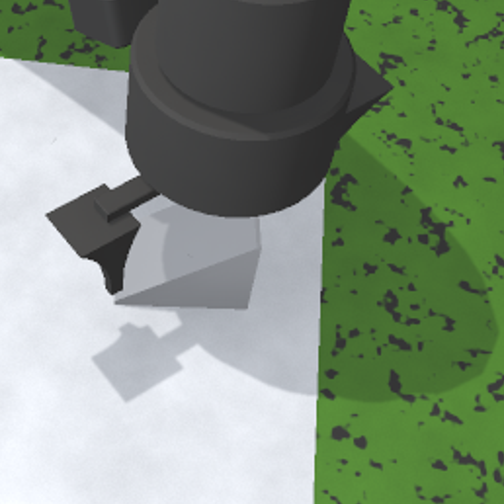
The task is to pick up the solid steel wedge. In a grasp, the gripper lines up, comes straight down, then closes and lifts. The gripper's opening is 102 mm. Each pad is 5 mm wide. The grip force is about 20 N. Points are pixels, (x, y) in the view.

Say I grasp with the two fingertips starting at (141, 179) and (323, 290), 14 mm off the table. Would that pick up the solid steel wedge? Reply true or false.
false
